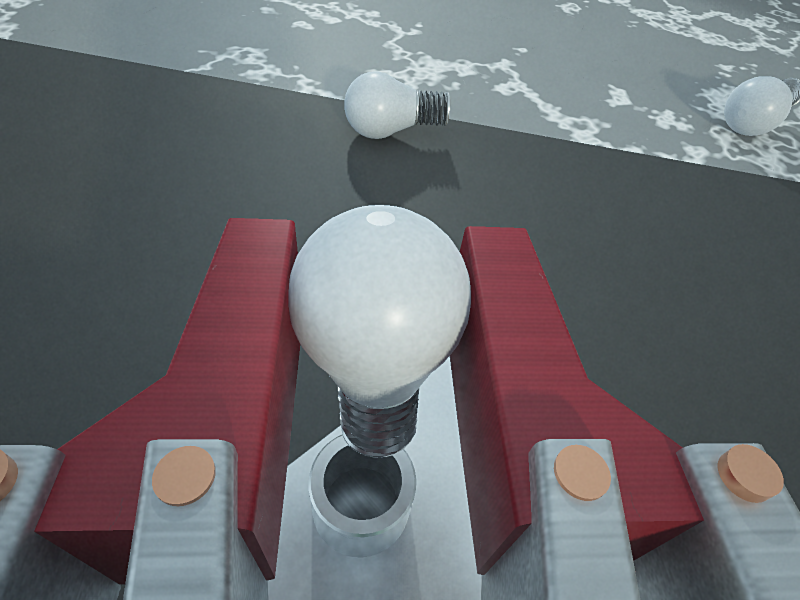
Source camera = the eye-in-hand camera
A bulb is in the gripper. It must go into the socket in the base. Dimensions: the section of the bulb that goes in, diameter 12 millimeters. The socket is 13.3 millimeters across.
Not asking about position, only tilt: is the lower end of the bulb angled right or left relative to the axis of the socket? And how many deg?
3° right
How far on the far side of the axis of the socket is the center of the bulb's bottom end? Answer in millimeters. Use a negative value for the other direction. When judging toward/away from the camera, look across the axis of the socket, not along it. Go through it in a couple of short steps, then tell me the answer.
Lower end at [378, 426], socket at [363, 479]
Gap along the axis ≈ 12.4 mm
Pushed straight in, it lands at [375, 458]
Its miss has a component of 21.4 px farther from the camera
Scale that way ≈ 5.71 px/mm
Offset = 21.4 / 5.71 = 3.7 mm
So: 3.7
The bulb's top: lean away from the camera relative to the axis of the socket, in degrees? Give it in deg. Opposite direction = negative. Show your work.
Lower end at [378, 426]
30 mm back along its center line: [380, 269]
If it were straight, that would be at [391, 304]
The difference has a component of 37.5 px farther from the camera
At about 6.53 px/mm, that's 37.5 / 6.53 = 5.7 mm
Its top leans asin(5.7 / 30) = 11° that way, so its lower end points closer to the camera
So: 11
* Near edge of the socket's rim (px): [359, 519]
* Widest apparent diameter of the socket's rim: 79 px
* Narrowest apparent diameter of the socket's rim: 77 px
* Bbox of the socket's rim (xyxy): [323, 442, 401, 519]
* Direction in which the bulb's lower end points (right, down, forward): [-0.03, 0.78, 0.63]
